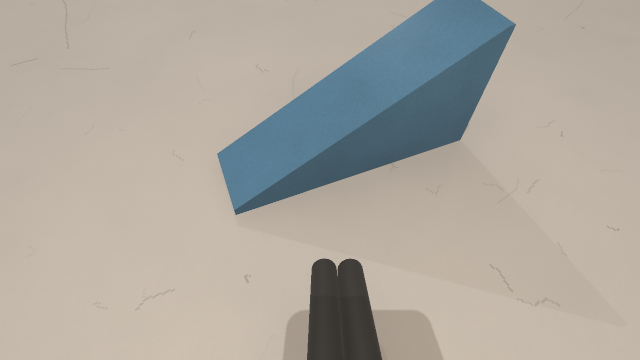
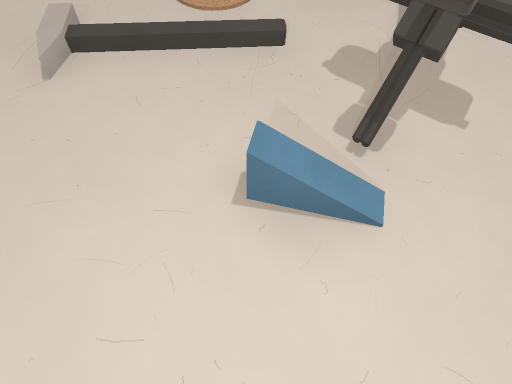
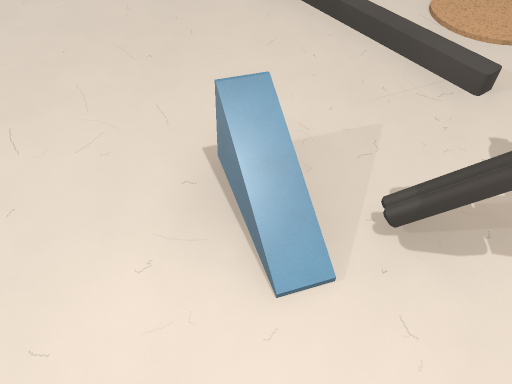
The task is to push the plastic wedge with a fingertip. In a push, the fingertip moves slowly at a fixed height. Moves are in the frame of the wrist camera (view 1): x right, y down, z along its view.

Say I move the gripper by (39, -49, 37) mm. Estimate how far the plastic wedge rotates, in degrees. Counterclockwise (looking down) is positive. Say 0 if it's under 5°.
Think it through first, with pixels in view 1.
The push goes from (336, 274) to (431, 120).
In view 1, it goes mostly up.
The center of mass is at (378, 108). Projected to the push's height, it's at (375, 123).
The push's line passes right of the center of mass.
Pushing up, right of the center of mass, turns it counterclockwise.
Answer: 12
